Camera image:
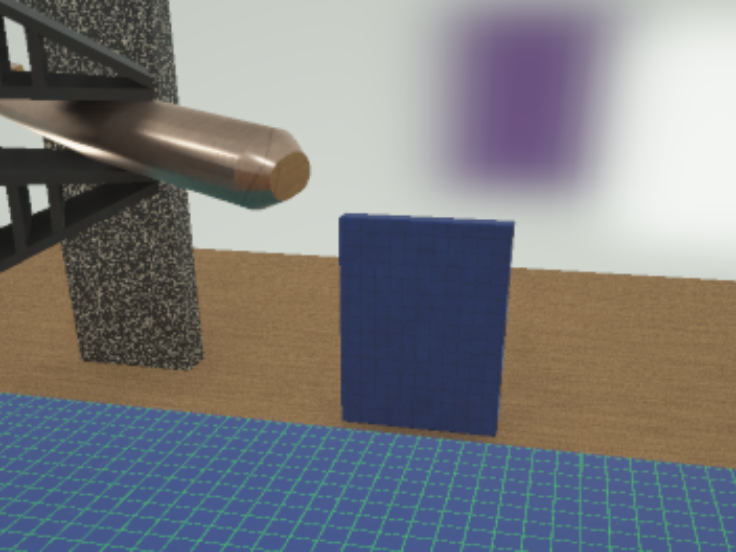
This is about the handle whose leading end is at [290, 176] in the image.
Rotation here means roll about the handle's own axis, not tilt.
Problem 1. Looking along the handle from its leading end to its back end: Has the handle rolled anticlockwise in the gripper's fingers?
Yes
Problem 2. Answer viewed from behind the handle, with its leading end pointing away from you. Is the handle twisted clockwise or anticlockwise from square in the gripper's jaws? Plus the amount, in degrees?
Clockwise, 19.7°
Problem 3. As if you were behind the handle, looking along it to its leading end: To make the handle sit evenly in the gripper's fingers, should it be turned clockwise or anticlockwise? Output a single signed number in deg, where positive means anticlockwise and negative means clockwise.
19.7
